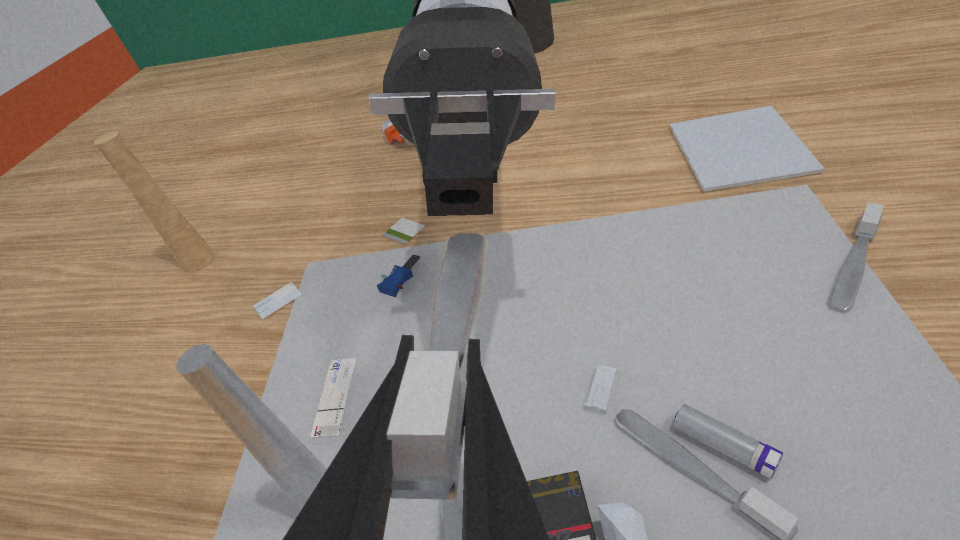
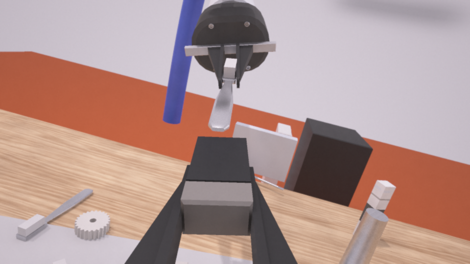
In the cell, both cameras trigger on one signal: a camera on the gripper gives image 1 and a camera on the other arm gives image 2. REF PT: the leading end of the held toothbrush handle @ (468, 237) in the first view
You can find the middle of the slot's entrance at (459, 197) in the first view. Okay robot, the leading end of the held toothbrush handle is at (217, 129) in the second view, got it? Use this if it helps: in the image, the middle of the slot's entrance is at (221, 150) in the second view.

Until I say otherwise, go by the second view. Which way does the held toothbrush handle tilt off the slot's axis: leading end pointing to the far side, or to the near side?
far side

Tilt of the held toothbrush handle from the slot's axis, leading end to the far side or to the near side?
far side

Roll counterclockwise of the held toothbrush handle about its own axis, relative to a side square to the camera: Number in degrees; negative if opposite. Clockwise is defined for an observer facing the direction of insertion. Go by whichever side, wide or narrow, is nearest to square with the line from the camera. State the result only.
-9

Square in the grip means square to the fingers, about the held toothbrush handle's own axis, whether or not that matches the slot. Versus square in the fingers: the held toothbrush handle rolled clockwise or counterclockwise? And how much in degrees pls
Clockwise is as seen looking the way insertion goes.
counterclockwise, 7°

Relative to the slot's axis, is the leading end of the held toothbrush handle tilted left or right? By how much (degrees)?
left, 3°

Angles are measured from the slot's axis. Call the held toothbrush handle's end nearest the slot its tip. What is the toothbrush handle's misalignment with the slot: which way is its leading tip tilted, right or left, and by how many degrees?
Left, 3 degrees

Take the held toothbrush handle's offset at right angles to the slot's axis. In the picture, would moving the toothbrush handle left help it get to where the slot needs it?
No
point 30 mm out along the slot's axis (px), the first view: (457, 246)
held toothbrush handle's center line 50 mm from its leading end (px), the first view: (451, 328)
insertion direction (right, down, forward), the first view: [-0.01, -0.61, 0.79]
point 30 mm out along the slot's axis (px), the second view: (223, 126)
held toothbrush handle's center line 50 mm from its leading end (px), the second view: (226, 92)
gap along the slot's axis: 25.1 mm
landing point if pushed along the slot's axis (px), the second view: (215, 150)
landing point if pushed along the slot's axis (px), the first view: (468, 196)

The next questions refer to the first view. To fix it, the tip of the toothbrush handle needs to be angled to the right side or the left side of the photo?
It needs to be angled to the left side.

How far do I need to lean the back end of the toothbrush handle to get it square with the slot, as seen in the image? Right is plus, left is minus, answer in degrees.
5°

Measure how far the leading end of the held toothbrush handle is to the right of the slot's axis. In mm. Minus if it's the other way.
3.2

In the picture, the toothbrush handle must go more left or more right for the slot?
More left
